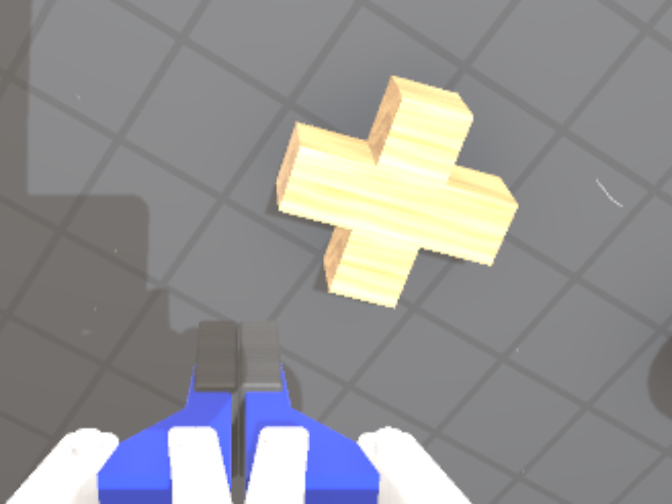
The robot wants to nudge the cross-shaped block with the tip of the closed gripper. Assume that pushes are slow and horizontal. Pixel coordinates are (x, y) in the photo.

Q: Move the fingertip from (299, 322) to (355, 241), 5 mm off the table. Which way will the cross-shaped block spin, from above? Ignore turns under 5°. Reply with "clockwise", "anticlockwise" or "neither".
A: neither

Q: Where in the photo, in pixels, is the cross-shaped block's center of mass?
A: (393, 193)
